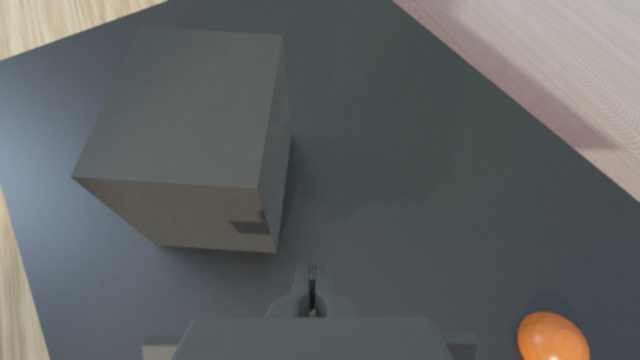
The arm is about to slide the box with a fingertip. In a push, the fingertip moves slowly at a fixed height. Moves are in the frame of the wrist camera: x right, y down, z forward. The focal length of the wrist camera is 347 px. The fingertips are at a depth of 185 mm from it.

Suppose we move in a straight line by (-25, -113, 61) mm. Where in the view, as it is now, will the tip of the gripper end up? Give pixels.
(278, 96)

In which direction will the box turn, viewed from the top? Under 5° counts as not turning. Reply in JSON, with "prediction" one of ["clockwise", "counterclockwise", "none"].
{"prediction": "counterclockwise"}

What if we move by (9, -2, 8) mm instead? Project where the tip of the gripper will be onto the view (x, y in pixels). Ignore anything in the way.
(329, 272)

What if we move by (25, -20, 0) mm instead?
(359, 243)
